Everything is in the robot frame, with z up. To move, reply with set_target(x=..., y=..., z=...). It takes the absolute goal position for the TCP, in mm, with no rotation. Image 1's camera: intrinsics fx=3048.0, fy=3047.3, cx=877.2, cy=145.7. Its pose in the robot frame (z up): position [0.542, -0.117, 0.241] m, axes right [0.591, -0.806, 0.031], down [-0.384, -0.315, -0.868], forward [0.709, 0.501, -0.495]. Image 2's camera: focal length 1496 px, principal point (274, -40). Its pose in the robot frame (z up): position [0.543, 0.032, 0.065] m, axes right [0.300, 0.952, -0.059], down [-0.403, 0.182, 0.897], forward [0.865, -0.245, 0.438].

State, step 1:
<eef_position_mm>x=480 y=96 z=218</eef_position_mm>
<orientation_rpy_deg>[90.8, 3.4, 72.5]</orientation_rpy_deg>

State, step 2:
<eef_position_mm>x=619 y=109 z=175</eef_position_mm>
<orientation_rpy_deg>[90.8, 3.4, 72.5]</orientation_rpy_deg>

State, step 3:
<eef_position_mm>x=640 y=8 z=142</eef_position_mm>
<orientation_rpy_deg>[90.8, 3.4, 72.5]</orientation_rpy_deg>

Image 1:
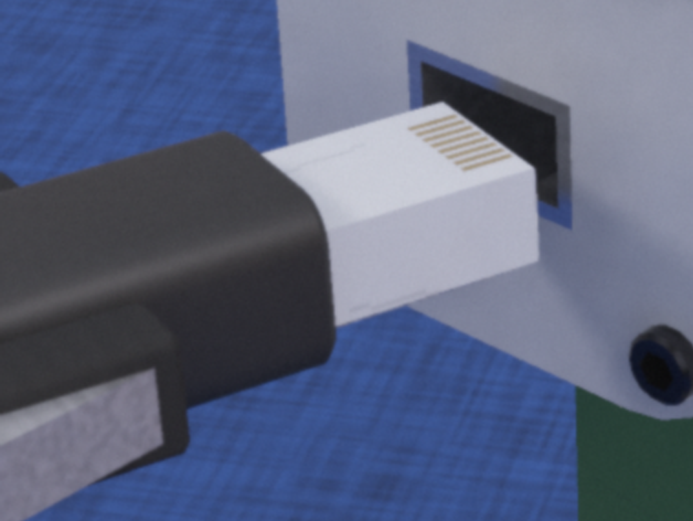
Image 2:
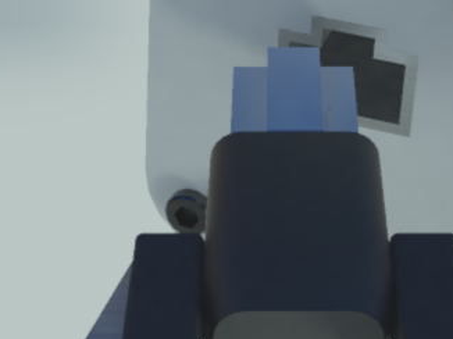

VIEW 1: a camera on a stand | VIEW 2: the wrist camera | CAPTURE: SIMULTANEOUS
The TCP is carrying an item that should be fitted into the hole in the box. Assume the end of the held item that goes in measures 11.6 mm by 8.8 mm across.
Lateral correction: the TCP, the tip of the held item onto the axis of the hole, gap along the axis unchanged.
set_target(x=640, y=12, z=142)
